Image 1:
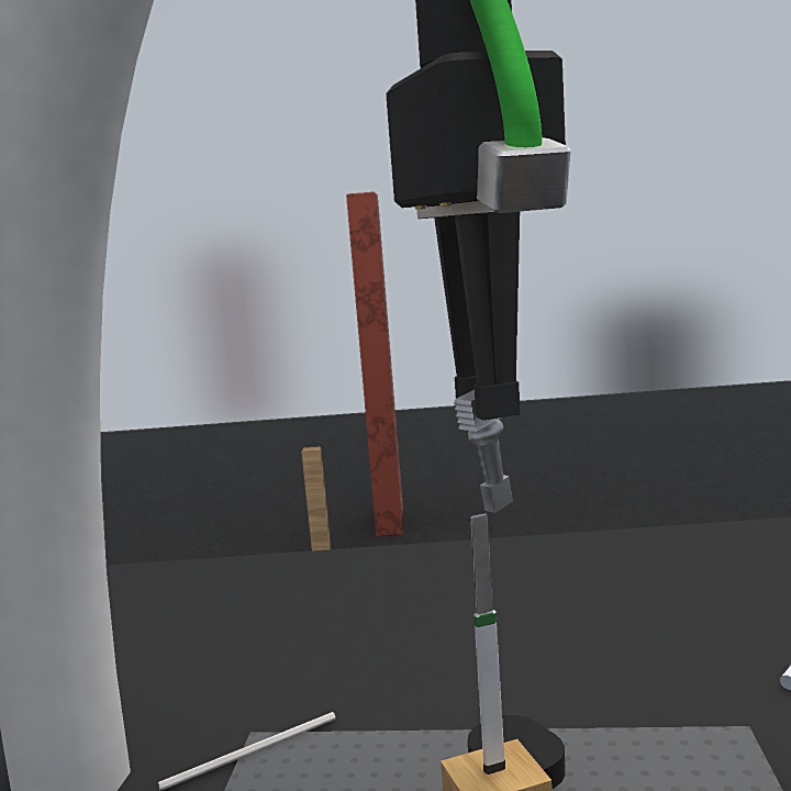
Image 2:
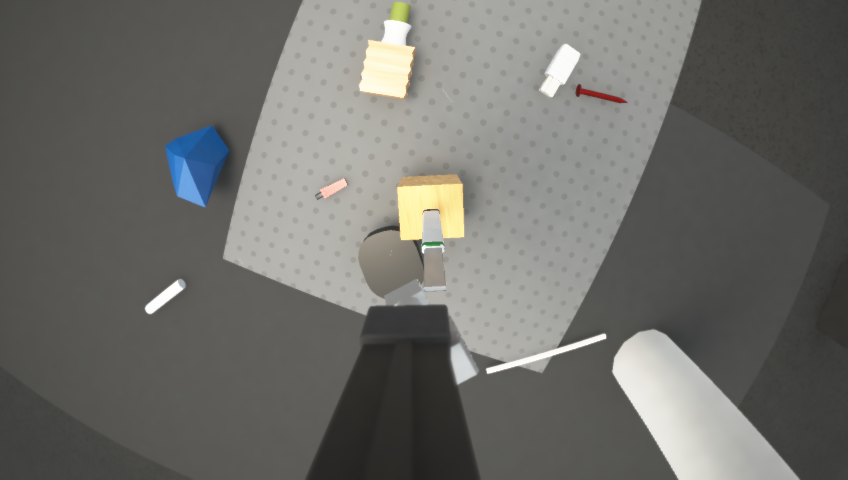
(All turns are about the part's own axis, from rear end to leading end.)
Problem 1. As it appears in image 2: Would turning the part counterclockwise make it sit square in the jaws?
No
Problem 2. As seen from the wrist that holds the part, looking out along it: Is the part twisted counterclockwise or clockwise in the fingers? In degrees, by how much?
Counterclockwise, 25 degrees
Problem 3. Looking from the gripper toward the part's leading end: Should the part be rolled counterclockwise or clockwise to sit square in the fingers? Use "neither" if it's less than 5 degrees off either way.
Clockwise
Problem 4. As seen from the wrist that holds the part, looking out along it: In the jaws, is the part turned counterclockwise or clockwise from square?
Counterclockwise
